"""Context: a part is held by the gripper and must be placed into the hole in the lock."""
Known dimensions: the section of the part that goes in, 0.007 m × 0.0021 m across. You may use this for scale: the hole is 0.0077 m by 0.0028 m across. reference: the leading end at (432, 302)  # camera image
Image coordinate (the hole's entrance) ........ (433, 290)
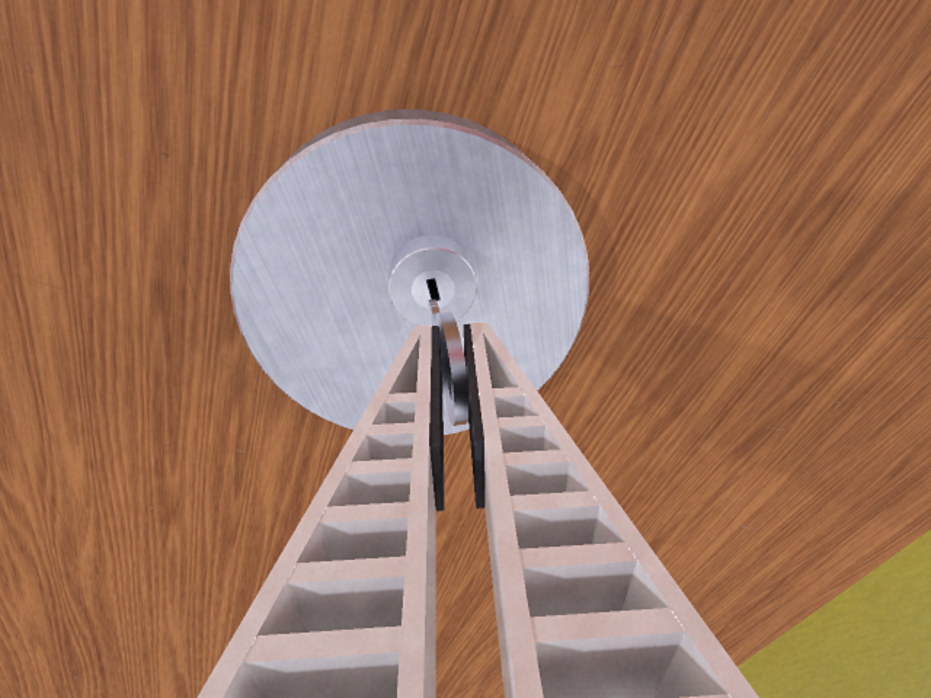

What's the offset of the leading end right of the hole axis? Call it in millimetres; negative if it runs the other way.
-0.8
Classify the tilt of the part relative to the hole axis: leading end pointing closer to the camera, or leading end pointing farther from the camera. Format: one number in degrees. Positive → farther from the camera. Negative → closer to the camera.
-2
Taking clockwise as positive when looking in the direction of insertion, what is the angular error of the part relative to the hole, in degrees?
10°
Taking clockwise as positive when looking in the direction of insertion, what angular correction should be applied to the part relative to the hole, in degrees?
-10°
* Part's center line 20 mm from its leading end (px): (443, 342)
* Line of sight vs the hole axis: 27°
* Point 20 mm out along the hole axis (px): (438, 324)
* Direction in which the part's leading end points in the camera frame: [-0.20, -0.57, 0.79]
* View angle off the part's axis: 31°
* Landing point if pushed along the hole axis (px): (430, 290)
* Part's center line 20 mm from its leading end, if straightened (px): (436, 340)
